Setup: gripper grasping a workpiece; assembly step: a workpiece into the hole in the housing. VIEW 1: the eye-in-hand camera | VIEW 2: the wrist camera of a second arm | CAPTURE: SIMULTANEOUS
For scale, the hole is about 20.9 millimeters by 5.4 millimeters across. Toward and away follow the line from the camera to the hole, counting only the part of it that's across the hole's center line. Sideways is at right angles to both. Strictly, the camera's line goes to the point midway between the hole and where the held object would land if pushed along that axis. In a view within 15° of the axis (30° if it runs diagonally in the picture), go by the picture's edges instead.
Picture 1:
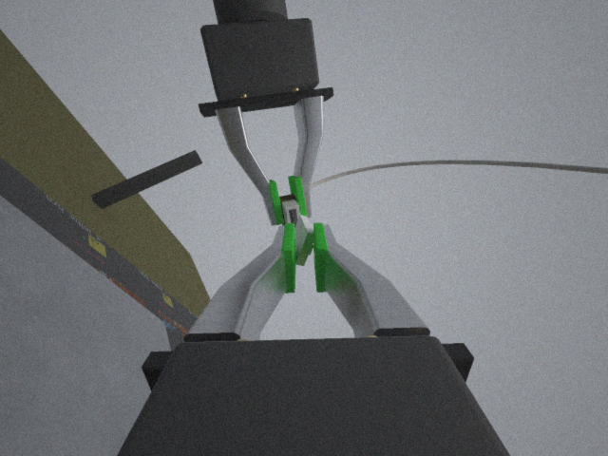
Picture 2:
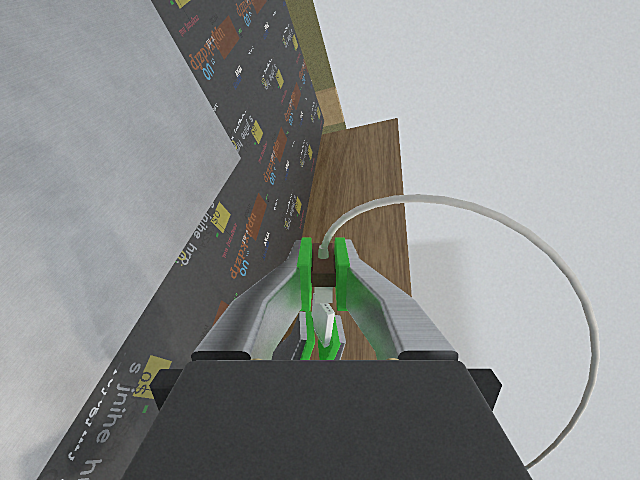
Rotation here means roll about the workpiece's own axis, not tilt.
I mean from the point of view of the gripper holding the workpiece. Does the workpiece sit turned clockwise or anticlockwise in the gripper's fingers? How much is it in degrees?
clockwise, 21 deg
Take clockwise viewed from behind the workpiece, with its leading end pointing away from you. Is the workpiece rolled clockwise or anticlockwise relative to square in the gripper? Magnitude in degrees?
clockwise, 21 deg
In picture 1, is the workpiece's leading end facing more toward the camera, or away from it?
away
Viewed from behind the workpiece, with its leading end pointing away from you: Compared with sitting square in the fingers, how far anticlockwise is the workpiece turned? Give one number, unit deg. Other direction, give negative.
-21
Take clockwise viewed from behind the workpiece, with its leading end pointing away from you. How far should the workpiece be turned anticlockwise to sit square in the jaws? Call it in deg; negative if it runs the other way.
21
